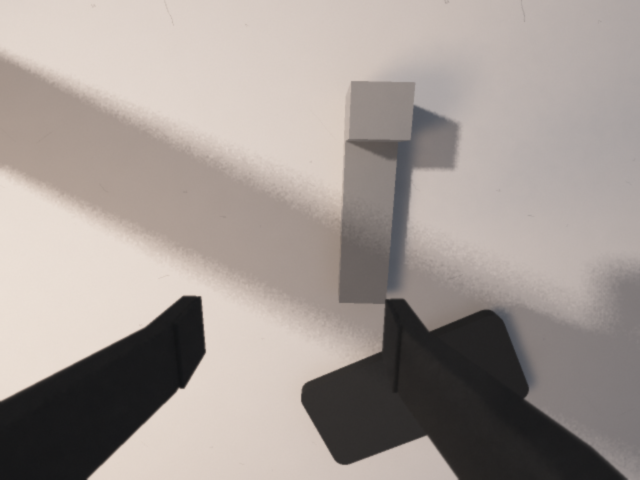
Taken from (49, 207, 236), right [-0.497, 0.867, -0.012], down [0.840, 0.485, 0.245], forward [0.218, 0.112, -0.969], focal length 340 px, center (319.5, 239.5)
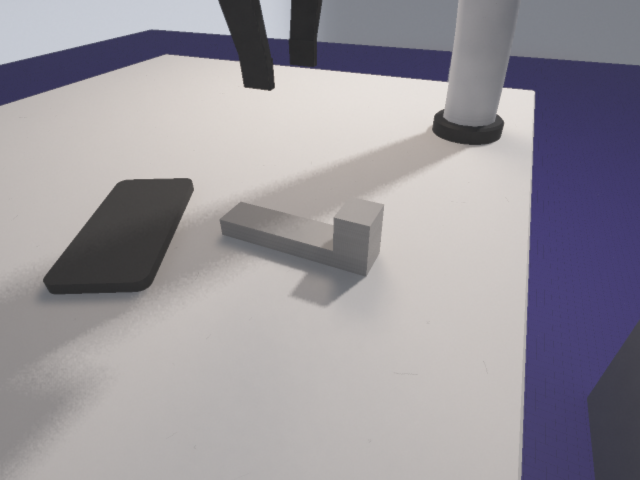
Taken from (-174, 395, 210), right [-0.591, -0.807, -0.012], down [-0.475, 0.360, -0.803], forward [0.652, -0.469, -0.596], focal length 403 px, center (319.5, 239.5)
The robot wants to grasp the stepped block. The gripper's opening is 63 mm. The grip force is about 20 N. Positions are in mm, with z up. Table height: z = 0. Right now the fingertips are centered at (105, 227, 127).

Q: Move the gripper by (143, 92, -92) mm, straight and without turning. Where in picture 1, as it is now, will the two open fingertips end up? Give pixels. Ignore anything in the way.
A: (277, 473) and (363, 475)

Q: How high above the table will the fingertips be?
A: 35 mm

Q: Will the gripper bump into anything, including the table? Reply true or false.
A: false

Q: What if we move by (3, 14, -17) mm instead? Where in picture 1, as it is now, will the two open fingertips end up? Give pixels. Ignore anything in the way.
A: (246, 324) and (401, 327)

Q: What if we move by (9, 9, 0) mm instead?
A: (215, 354) and (390, 357)
